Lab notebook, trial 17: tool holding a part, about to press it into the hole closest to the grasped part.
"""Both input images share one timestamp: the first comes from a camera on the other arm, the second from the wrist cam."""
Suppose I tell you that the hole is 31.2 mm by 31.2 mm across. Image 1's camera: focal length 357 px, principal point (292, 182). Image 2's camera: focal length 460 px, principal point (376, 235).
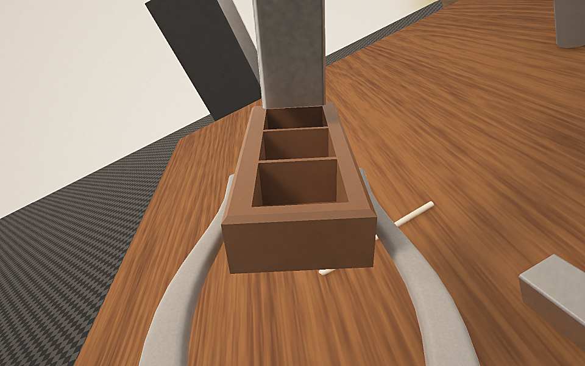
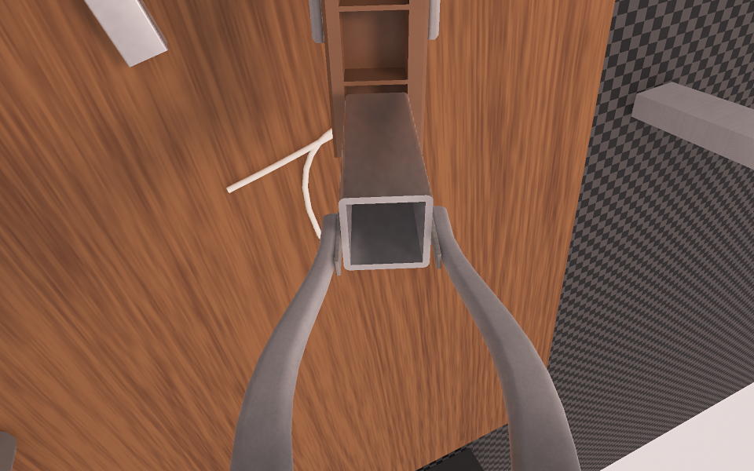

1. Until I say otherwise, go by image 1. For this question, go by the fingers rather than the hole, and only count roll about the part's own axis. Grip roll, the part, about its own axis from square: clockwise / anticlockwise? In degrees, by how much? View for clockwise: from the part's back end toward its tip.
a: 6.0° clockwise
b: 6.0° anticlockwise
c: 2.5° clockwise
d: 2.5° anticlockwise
c
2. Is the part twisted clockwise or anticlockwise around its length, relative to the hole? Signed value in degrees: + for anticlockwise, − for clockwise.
0.0
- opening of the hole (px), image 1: (294, 117)
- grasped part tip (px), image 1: (293, 97)
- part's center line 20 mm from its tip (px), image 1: (291, 56)
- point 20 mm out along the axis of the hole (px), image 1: (293, 78)
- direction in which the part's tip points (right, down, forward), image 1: [0.06, 0.86, 0.50]
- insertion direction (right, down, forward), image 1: [0.05, 0.86, 0.50]
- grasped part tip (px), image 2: (377, 123)
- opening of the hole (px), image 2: (376, 115)
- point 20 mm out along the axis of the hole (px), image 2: (377, 132)
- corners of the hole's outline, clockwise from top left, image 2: (343, 86), (407, 84), (406, 142), (347, 144)
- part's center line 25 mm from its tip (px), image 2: (379, 145)
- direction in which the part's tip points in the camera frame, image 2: [-0.03, -0.60, 0.80]
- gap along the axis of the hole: 10.3 mm
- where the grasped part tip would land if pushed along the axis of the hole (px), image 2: (376, 115)
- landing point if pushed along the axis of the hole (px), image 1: (294, 117)
